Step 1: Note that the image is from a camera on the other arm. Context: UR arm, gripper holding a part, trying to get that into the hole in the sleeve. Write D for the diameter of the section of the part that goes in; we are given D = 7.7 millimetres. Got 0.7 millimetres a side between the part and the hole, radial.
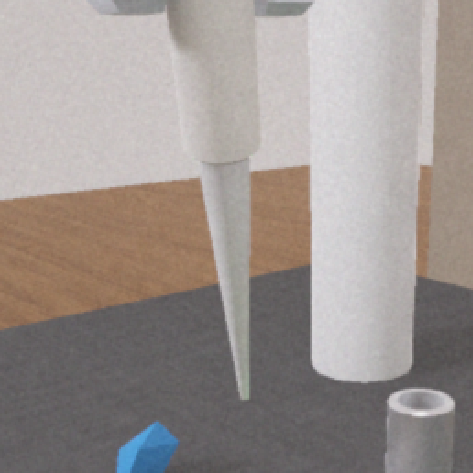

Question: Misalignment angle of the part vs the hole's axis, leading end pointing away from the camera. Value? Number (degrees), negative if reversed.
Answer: +23
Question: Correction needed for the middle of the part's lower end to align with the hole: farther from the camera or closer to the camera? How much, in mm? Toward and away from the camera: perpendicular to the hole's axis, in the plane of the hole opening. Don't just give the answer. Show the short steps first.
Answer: Leading end at [245, 397], hole at [421, 400]
Gap along the axis ≈ 3.5 mm
Pushed straight in, it lands at [245, 414]
Its miss has a component of 15.8 px closer to the camera
Scale that way ≈ 2.12 px/mm
Offset = 15.8 / 2.12 = 7.5 mm
=> Farther, 7.5 mm
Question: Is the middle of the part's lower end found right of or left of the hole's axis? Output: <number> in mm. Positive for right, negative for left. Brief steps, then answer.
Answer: Leading end at [245, 397], hole at [421, 400]
Gap along the axis ≈ 3.5 mm
Pushed straight in, it lands at [245, 414]
Its miss has a component of 175.4 px left
Scale that way ≈ 5.39 px/mm
Offset = 175.4 / 5.39 = 32.5 mm
=> -32.5
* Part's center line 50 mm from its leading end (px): [223, 151]
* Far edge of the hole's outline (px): [419, 391]
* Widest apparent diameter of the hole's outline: 48 px
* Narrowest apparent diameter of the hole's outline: 18 px
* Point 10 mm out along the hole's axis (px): [423, 350]
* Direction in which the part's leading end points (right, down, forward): [0.01, 0.75, 0.66]
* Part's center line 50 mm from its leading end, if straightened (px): [236, 112]
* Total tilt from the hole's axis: 23 degrees
